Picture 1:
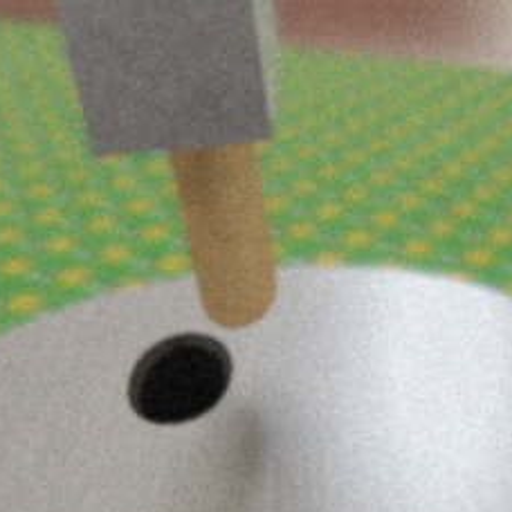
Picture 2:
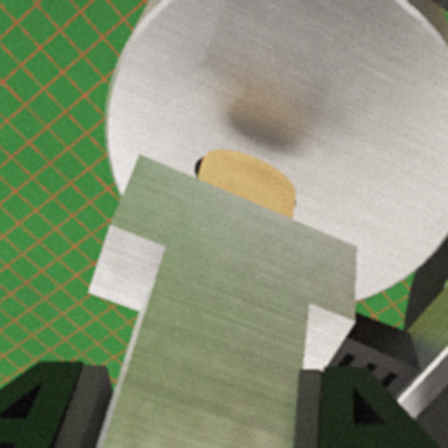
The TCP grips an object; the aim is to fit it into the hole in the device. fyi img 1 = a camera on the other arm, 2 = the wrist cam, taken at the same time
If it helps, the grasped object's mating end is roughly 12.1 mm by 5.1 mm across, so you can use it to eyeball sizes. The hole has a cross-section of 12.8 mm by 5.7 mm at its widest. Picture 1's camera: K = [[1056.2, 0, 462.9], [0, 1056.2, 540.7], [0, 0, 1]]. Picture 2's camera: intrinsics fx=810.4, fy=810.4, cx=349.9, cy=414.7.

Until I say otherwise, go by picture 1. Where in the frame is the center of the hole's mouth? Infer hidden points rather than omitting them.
(180, 375)
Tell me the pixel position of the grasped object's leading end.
(240, 293)
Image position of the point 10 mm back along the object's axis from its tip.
(210, 137)
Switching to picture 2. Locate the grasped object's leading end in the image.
(251, 174)
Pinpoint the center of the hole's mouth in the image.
(245, 186)
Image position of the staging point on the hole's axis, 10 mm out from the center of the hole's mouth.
(238, 226)
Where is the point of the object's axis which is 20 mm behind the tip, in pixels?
(230, 271)
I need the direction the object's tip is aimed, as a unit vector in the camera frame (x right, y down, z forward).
[0.02, -0.73, 0.69]
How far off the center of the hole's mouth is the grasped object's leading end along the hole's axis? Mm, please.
5.4 mm
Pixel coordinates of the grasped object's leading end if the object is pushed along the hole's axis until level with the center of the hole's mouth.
(254, 154)
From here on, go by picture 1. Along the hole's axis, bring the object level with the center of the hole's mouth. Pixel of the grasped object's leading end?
(250, 366)
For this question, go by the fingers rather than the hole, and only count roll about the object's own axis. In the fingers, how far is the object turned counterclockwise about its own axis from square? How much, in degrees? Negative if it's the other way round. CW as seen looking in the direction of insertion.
-25
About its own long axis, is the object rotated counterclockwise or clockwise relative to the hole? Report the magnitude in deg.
0°
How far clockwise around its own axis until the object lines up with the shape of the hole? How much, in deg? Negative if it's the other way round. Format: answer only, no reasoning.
0
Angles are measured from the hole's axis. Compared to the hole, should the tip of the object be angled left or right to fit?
Left.
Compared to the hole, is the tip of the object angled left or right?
Right.
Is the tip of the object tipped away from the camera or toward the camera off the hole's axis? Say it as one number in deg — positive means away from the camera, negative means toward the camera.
-1
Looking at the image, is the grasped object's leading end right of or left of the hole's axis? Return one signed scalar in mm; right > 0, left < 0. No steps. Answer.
4.7
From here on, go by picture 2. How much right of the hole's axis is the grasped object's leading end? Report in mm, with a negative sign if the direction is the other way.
0.4
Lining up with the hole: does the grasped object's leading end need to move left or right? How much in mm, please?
0.4 mm left
